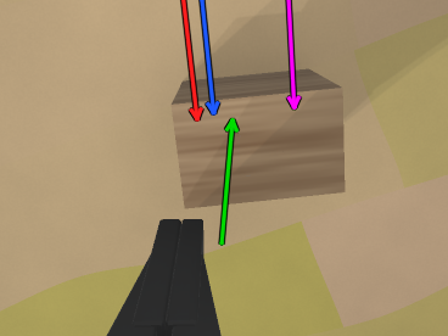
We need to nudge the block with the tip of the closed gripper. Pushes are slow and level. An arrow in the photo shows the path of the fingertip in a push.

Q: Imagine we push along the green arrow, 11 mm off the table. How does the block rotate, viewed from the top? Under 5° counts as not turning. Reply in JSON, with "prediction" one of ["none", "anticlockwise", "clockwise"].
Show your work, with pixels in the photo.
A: The push goes from (221, 243) to (232, 120).
In the photo, it goes mostly up.
The center of mass is at (254, 130). Projected to the push's height, it's at (252, 125).
The push's line passes left of the center of mass.
Pushing up, left of the center of mass, turns it clockwise.
Answer: {"prediction": "clockwise"}
